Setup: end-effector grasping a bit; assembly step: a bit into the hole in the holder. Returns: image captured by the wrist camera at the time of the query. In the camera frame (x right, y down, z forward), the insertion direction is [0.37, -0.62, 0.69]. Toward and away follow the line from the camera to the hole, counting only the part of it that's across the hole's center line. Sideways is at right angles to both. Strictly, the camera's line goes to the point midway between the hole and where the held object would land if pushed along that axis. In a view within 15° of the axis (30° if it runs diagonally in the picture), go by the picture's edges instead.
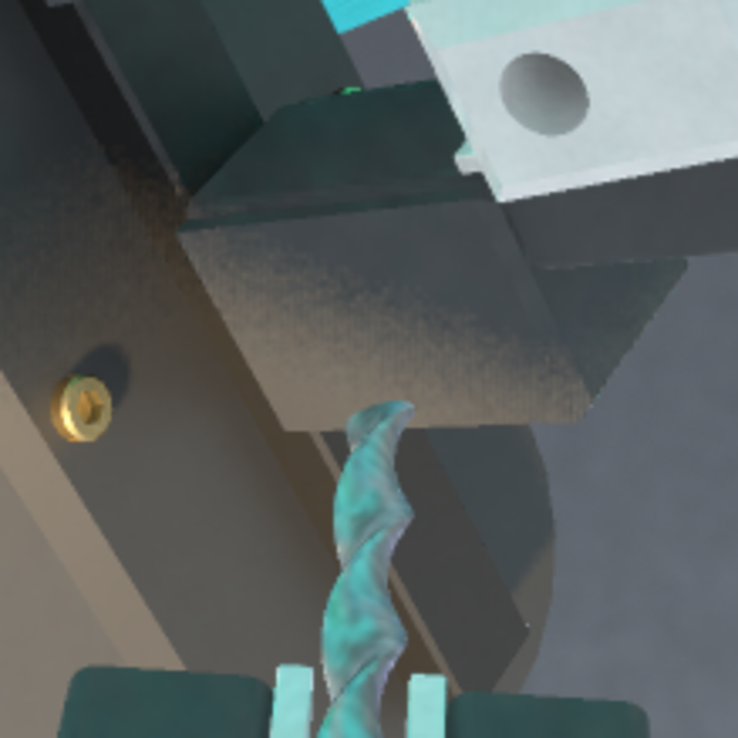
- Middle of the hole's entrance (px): (543, 94)
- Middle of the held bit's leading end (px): (380, 418)
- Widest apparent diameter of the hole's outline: 95 px
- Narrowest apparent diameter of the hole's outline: 76 px
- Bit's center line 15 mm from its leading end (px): (367, 591)
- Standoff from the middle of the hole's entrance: 24.0 mm
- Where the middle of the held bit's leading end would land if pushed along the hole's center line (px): (534, 172)
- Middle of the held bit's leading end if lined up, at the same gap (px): (385, 338)

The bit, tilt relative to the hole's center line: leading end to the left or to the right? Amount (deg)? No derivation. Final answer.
15° left

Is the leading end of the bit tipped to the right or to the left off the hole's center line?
Left

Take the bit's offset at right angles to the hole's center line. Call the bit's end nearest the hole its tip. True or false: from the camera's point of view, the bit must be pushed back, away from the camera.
False

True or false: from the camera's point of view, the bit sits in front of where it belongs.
False

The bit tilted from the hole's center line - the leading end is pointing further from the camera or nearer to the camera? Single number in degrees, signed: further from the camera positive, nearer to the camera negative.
16
